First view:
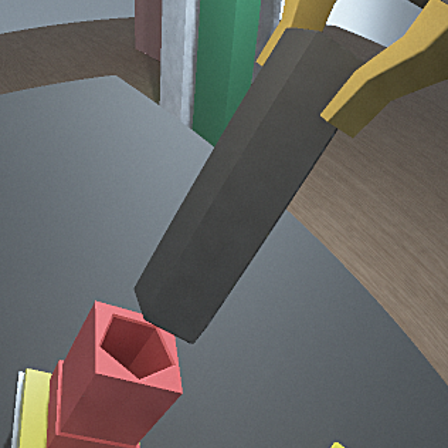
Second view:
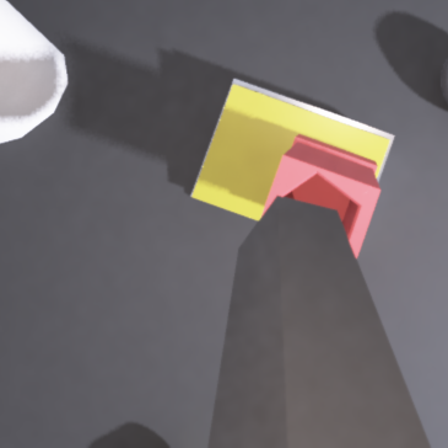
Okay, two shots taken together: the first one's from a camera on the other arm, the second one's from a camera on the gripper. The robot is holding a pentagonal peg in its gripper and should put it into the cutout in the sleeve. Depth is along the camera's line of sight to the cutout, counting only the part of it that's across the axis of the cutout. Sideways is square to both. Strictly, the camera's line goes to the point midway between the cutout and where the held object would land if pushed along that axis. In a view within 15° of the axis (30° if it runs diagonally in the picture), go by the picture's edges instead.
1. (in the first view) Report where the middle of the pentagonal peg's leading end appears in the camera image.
[169, 316]
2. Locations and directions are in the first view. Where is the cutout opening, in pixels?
[137, 345]
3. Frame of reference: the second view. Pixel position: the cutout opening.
[315, 219]
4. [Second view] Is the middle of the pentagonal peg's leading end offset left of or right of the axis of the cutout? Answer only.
Left
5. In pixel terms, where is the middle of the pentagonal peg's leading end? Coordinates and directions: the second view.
[293, 241]
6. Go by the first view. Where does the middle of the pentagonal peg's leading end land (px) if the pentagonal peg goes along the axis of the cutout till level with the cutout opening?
[141, 354]
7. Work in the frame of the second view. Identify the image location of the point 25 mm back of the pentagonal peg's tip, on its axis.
[298, 284]
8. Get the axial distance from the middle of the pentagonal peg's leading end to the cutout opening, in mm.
25.7 mm
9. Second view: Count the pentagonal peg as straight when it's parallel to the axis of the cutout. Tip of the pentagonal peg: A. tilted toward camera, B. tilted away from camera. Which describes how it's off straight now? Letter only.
A
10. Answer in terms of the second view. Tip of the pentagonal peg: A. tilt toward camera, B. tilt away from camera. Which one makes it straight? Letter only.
B
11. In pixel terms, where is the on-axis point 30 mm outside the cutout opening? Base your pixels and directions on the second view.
[307, 247]
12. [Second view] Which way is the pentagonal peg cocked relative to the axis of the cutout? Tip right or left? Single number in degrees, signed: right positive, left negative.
-12
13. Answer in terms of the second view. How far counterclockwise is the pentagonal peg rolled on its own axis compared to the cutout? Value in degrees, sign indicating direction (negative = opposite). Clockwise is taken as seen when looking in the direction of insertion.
20
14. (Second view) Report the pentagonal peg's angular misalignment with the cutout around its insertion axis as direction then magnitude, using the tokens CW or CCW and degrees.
CCW 20
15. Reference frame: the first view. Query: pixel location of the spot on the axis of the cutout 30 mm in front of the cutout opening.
[169, 299]
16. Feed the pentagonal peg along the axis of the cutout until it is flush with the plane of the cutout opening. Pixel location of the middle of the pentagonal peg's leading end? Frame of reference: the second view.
[302, 219]
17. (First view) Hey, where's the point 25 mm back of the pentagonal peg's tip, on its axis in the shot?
[200, 265]
